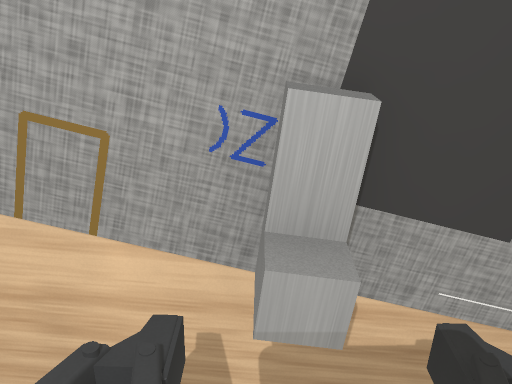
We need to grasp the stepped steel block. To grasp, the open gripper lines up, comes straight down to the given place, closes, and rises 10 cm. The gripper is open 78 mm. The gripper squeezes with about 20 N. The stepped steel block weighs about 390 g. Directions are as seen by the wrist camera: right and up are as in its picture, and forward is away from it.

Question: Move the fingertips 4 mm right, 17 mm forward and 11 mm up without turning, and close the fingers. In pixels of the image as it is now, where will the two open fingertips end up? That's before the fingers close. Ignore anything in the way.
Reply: (203, 289) and (422, 296)

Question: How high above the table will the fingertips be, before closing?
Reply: 19 mm

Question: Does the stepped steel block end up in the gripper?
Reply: Yes
